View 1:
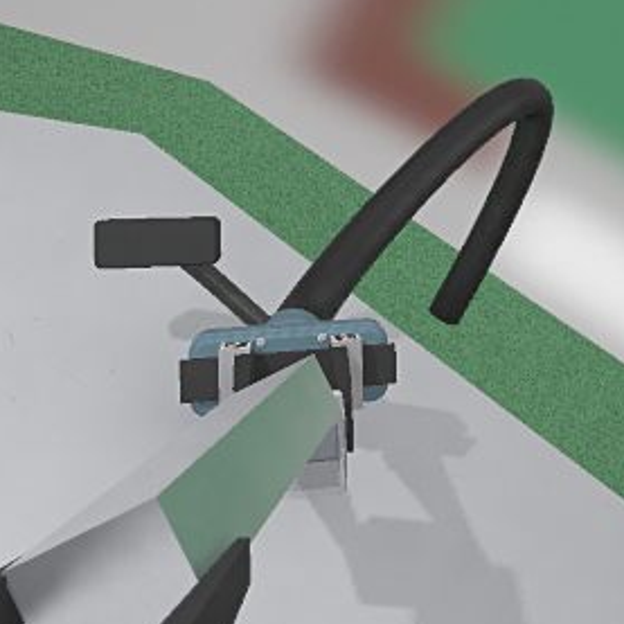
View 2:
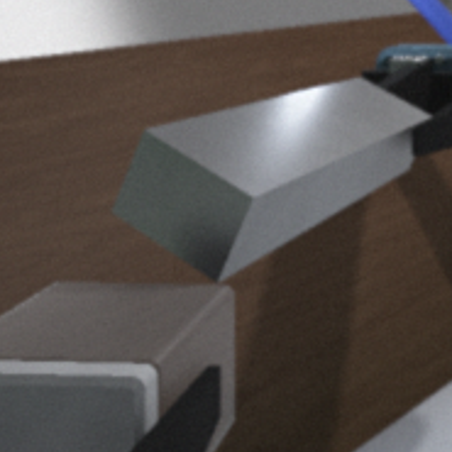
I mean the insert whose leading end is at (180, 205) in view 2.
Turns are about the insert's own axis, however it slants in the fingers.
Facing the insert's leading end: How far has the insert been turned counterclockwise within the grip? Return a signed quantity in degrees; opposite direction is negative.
-25
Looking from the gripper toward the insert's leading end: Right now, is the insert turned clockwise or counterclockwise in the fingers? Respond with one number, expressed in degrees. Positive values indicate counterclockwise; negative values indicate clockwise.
25
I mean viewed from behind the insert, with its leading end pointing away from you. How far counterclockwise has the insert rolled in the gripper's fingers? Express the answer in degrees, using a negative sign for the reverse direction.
25
